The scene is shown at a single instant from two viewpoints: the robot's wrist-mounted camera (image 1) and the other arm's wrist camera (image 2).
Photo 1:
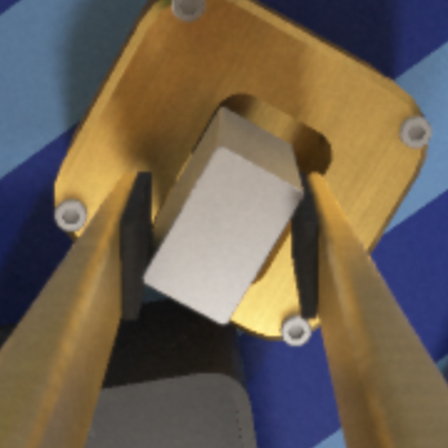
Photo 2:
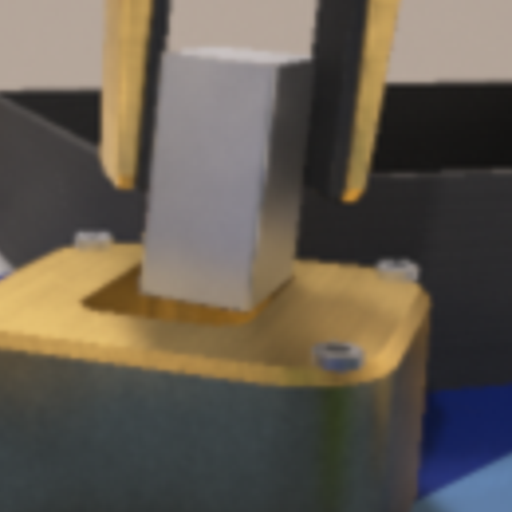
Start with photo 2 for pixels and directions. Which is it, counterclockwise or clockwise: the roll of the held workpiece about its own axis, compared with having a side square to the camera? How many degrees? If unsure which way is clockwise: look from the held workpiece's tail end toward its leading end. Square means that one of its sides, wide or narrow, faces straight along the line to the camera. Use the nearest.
clockwise, 14.8 degrees

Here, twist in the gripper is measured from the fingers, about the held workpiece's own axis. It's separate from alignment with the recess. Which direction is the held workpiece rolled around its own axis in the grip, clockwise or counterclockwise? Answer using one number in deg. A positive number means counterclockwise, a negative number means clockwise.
-29.6

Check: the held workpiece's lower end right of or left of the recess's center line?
right

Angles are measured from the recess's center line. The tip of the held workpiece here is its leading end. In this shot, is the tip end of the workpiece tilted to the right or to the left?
It's tilted to the left.

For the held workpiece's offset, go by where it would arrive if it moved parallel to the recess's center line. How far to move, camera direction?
1.1 mm away from the camera.

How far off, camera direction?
1.1 mm too close to the camera.

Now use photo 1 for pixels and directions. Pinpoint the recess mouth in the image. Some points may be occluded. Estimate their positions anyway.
(242, 191)

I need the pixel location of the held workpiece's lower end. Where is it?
(224, 183)

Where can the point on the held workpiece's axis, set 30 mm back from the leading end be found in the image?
(222, 237)

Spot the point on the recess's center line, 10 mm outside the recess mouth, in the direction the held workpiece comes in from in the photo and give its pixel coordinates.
(246, 208)

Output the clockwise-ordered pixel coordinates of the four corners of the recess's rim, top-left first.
(230, 83), (342, 144), (252, 295), (141, 238)

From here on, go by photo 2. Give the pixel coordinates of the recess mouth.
(191, 288)

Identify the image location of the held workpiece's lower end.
(218, 284)

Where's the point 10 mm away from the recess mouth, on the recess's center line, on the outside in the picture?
(194, 214)

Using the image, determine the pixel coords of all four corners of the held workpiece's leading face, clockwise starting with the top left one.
(137, 293), (192, 260), (293, 276), (249, 313)

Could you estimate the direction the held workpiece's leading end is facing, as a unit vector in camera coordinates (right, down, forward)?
[-0.08, 0.98, 0.21]

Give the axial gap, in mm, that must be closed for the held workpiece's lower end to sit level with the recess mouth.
0.9 mm

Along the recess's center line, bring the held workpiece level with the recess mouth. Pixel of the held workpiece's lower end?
(218, 291)

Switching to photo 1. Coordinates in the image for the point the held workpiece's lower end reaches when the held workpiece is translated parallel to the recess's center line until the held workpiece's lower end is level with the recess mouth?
(223, 182)
